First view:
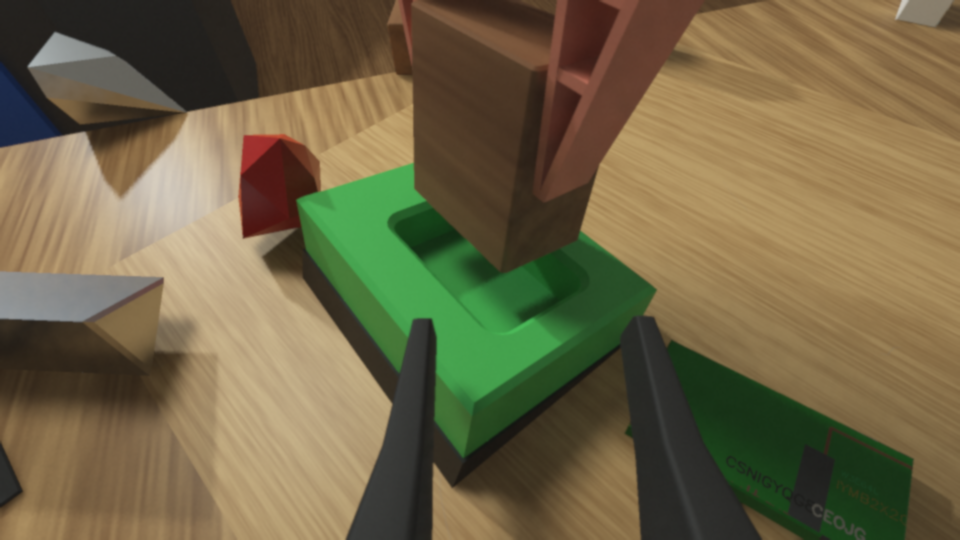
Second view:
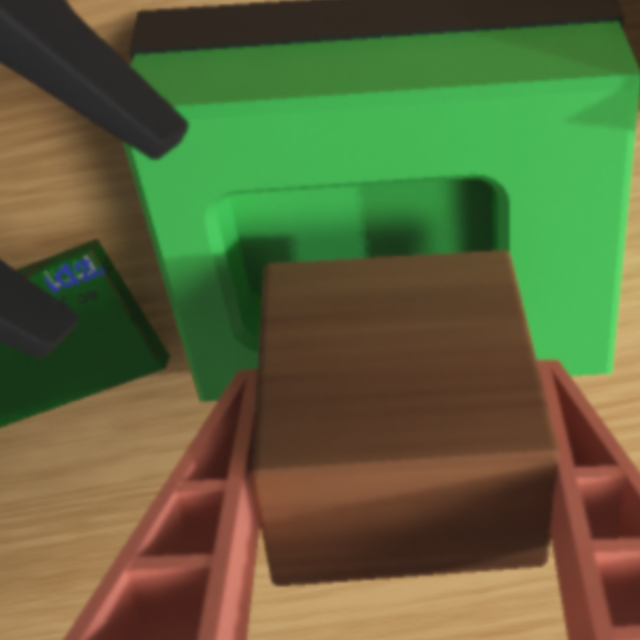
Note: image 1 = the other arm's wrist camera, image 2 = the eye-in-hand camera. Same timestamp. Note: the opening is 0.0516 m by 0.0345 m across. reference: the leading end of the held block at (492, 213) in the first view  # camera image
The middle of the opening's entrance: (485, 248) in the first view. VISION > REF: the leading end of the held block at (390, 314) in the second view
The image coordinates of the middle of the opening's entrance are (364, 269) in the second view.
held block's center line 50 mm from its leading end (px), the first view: (515, 28)
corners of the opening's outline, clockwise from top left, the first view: (387, 219), (476, 186), (589, 279), (497, 334)
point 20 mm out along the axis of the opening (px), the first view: (494, 192)
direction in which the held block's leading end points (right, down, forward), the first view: [-0.08, 0.73, 0.68]
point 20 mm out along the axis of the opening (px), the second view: (363, 337)
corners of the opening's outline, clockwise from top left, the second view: (210, 202), (498, 182), (500, 329), (245, 347)
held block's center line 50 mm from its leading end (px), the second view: (408, 519)
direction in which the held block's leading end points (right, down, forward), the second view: [-0.09, -0.68, 0.73]
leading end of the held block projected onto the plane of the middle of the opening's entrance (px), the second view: (389, 288)
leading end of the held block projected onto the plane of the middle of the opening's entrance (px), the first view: (488, 234)

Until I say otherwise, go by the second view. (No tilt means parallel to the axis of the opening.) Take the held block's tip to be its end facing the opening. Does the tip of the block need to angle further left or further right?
Further right

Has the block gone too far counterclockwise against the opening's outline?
No

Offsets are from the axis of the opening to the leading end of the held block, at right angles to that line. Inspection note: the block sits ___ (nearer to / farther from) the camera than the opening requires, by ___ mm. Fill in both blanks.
Farther from, 5 mm

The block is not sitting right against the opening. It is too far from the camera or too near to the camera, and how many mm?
Too far from the camera, by 5 mm.

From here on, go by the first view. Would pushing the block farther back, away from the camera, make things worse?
Yes

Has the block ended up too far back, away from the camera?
Yes
